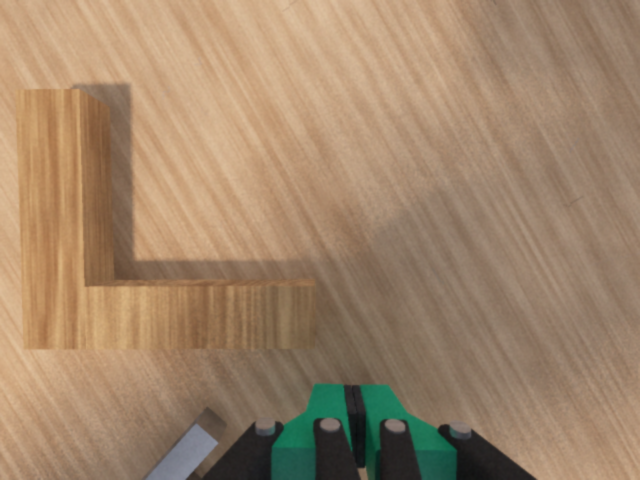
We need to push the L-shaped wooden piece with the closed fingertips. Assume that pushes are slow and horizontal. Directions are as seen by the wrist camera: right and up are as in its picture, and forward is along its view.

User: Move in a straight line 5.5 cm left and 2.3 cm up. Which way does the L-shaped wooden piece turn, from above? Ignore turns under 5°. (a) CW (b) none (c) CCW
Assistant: b

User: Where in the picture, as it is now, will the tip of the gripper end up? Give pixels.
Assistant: (177, 337)
